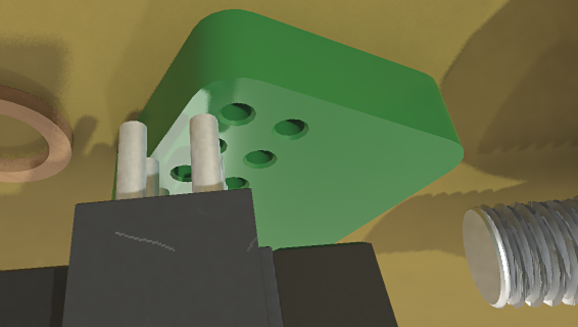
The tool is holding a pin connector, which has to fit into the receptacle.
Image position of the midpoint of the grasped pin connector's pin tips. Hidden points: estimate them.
[178, 160]

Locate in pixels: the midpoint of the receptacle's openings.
[235, 153]

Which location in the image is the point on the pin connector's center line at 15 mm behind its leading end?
[180, 238]

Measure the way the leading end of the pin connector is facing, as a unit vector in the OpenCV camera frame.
[-0.03, -0.78, 0.62]

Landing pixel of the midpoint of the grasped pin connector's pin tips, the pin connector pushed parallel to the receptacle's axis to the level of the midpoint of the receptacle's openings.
[179, 125]

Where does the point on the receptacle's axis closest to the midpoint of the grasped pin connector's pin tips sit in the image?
[237, 187]

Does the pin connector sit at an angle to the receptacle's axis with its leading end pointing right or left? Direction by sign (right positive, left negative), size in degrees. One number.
-2

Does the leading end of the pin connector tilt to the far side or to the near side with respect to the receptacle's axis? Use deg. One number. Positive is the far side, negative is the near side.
-2

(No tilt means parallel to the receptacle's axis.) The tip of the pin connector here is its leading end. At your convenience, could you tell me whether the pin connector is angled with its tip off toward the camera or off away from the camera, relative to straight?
Toward

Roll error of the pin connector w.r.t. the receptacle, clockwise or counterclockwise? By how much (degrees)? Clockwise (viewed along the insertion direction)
Counterclockwise, 31 deg

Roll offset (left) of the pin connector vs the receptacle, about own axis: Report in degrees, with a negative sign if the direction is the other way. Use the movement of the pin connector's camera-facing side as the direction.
31

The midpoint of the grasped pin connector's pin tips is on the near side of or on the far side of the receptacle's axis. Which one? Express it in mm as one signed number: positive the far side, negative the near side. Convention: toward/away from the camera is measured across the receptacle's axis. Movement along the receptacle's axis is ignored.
-10.4

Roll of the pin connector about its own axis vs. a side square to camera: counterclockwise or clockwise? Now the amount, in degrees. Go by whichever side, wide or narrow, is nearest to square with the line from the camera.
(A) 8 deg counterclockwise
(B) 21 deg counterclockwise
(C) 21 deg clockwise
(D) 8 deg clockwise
A

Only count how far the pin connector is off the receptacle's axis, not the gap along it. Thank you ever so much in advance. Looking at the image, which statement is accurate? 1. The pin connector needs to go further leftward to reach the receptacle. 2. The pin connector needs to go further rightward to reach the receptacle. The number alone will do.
2

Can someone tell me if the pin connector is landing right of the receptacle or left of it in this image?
It's landing left of it.

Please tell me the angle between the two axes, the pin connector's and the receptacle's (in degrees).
3 deg
